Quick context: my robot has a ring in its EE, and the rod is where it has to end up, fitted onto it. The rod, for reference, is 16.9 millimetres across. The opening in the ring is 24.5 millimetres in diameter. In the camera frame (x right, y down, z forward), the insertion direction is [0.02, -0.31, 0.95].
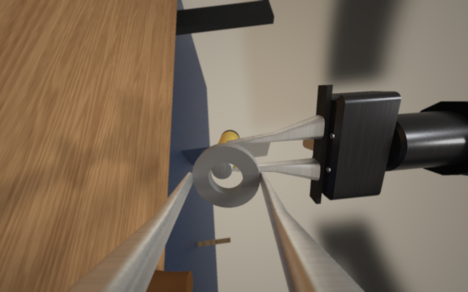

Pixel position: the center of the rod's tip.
(221, 170)

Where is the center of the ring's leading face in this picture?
(227, 173)

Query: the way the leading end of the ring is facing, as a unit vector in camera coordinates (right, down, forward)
[0.08, -0.31, 0.95]

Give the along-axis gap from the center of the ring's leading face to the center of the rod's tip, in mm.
12.9 mm

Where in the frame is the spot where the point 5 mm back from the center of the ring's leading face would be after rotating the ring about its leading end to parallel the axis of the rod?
(226, 176)

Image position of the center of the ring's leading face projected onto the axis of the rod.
(219, 177)

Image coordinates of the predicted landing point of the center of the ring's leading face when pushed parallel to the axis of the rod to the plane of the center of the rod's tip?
(228, 166)

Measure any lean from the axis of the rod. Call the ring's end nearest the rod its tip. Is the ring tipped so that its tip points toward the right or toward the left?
Its tip points toward the right.

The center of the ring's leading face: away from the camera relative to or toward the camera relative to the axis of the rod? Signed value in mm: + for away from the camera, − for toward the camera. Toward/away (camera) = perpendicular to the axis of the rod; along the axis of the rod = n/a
-4.5

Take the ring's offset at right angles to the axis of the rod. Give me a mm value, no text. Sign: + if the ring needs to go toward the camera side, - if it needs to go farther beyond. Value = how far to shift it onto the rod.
-4.5
